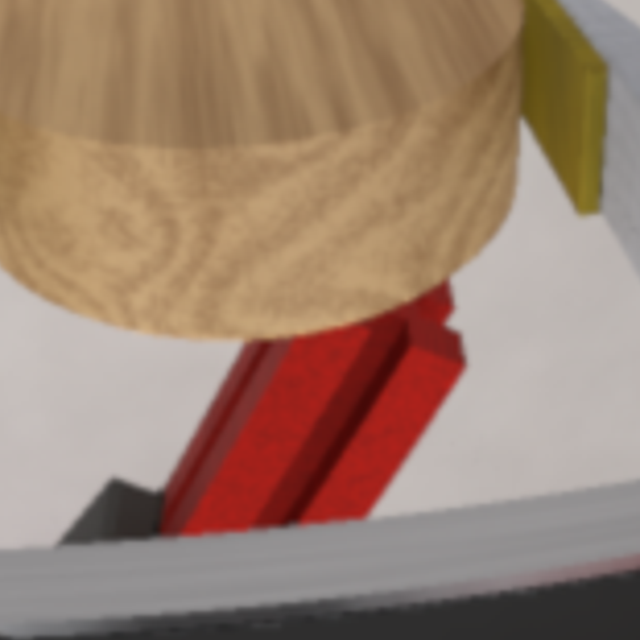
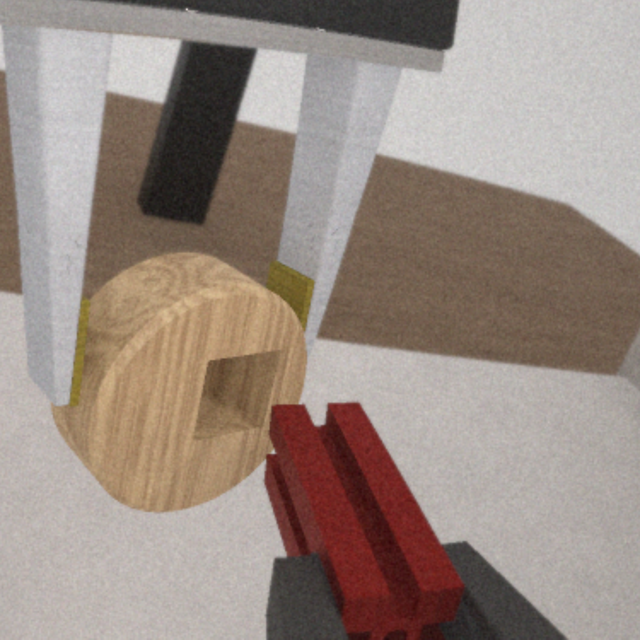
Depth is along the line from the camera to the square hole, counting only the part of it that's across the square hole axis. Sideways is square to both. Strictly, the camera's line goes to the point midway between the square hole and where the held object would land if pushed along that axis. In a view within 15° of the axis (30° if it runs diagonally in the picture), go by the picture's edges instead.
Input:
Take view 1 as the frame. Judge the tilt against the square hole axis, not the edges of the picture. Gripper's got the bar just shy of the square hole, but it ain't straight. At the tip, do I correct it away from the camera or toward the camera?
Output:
Toward
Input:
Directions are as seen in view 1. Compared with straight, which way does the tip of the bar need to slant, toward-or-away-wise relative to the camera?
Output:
Toward the camera
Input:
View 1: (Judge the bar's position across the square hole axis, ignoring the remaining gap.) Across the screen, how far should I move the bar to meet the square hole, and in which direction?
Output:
8.2 mm to the left
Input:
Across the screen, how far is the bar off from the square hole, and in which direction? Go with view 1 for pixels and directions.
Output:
8.2 mm to the right
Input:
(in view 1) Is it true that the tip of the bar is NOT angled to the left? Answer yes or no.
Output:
yes
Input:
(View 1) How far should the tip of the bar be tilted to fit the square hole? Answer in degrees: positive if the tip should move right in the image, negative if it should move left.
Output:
-27°
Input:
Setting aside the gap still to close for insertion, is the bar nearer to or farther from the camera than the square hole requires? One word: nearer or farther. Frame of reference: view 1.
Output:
farther
